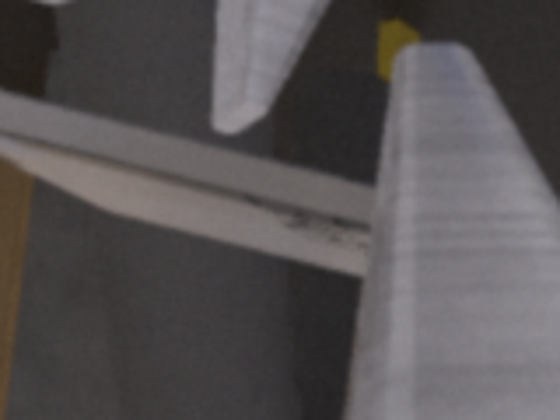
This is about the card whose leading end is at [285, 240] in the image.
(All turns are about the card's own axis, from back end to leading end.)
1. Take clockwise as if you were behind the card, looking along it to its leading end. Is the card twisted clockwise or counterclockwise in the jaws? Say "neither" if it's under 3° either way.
Clockwise
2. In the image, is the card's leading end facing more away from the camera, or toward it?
Away
